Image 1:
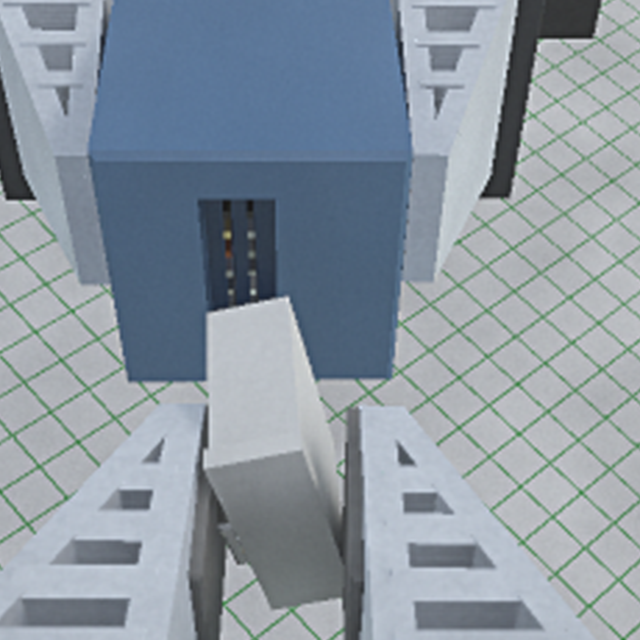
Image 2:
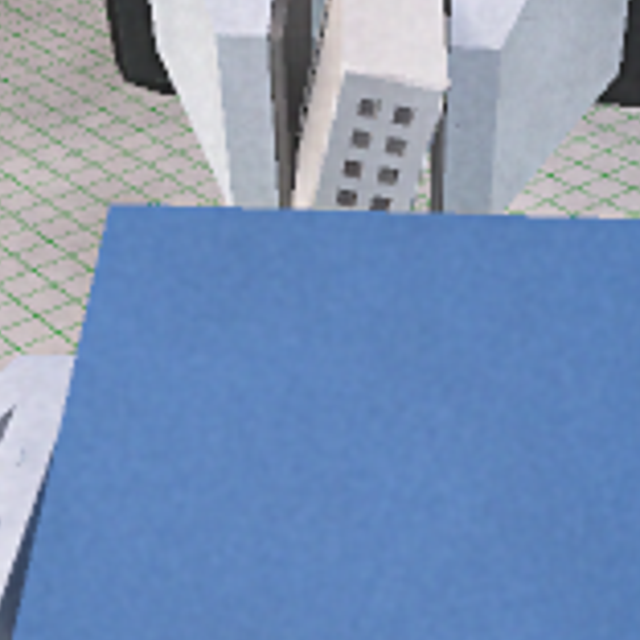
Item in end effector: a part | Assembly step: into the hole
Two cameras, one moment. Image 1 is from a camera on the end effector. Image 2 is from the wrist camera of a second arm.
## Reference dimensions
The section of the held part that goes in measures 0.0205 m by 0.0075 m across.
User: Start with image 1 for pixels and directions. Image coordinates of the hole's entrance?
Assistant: [240, 282]

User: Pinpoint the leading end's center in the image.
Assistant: [274, 380]

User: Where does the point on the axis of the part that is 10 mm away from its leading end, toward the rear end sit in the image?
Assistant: [280, 459]

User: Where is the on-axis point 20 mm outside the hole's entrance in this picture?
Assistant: [238, 414]

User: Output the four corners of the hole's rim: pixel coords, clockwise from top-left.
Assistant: [197, 199], [274, 199], [278, 354], [211, 354]

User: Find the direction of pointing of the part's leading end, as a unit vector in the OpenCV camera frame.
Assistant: [-0.08, -0.81, 0.58]

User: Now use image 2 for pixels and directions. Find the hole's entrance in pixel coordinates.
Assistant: [406, 395]

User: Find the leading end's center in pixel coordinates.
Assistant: [363, 201]

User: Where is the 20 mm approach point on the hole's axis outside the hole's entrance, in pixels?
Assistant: [412, 206]

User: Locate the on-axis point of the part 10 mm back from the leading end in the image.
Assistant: [363, 124]

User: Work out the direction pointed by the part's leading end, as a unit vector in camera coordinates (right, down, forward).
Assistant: [0.04, 0.75, -0.66]

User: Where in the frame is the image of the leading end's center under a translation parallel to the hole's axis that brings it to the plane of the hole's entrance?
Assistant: [352, 369]

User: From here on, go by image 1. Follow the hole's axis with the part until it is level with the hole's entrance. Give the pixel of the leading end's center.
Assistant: [273, 266]

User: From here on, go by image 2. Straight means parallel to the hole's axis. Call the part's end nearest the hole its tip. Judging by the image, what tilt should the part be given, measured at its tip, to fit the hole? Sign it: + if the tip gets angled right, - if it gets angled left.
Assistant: -2°

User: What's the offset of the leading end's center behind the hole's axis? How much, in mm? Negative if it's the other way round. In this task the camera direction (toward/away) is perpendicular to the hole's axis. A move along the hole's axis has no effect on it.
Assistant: -2

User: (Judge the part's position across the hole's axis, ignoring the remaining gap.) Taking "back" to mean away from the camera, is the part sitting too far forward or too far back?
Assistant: too far forward

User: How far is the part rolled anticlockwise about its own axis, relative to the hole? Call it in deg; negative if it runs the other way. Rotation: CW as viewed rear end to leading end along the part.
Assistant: 13

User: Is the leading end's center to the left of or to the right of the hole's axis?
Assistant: Left

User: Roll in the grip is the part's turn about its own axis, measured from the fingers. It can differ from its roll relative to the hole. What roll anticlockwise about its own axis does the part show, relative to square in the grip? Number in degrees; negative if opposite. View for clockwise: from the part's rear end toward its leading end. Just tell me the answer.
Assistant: 13

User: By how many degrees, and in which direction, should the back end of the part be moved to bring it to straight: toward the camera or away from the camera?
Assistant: 2°, toward the camera
